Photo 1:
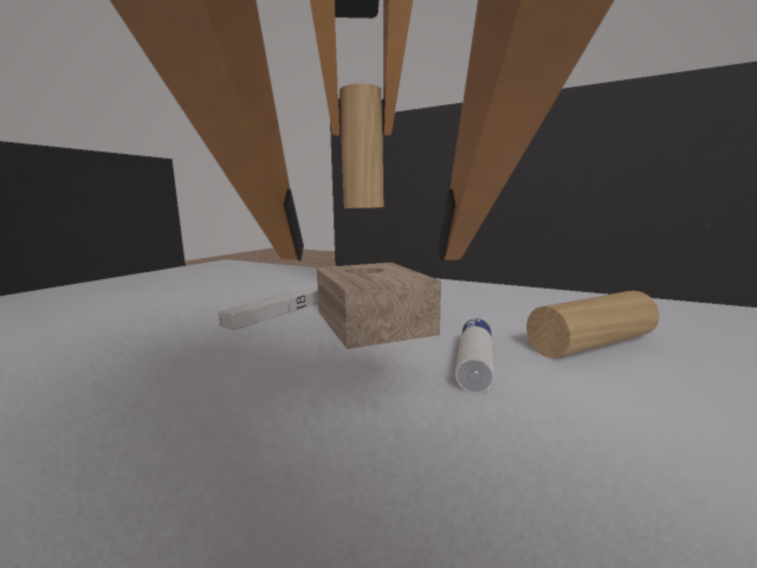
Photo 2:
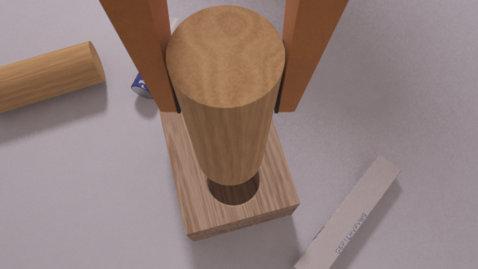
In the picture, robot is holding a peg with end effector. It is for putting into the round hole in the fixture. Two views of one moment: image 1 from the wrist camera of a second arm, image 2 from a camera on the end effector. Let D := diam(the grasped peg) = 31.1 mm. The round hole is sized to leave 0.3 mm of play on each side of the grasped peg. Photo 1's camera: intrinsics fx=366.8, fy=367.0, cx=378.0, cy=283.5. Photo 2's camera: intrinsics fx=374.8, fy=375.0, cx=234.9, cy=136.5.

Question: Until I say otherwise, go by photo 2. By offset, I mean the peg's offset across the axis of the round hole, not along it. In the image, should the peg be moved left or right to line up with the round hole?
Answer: Right
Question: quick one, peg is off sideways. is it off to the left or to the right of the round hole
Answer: to the left
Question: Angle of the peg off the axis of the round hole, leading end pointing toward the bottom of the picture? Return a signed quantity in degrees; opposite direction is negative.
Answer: -1
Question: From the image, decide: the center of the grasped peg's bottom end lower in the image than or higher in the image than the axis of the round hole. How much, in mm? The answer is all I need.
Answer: 1 mm lower
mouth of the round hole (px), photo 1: (363, 269)
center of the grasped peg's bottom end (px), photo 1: (363, 207)
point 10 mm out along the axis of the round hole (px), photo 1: (363, 257)
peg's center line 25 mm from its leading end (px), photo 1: (362, 174)
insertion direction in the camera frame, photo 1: [0.01, 0.98, 0.21]
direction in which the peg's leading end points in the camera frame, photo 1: [0.02, 0.98, 0.20]
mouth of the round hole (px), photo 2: (233, 178)
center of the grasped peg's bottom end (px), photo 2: (229, 153)
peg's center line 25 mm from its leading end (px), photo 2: (229, 134)
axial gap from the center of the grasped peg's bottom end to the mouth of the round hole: 49 mm
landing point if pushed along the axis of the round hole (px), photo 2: (231, 179)
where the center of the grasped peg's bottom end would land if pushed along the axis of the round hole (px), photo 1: (365, 269)
